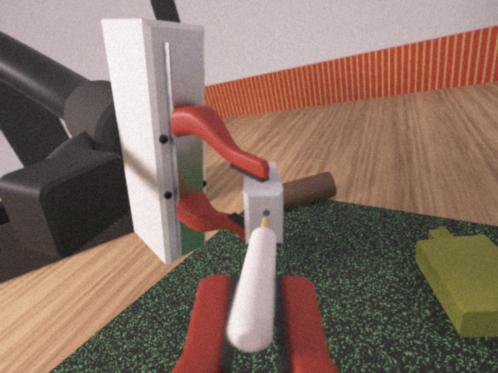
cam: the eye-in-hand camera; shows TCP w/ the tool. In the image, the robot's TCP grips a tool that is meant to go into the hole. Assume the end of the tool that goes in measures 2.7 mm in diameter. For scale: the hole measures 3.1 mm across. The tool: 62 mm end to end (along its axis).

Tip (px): (266, 216)
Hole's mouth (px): (266, 213)
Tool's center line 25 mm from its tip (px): (262, 245)
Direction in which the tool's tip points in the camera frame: [0.11, -0.24, 0.96]
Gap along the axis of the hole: 3 mm
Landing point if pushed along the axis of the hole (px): (266, 213)
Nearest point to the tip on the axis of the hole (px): (266, 216)

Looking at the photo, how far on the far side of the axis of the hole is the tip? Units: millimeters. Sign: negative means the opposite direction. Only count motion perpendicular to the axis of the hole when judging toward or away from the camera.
0

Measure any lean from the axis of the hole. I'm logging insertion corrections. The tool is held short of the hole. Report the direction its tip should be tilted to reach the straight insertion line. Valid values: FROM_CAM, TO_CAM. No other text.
TO_CAM

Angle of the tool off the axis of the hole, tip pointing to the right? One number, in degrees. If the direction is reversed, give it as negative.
5

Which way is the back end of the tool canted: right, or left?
It's canted left.
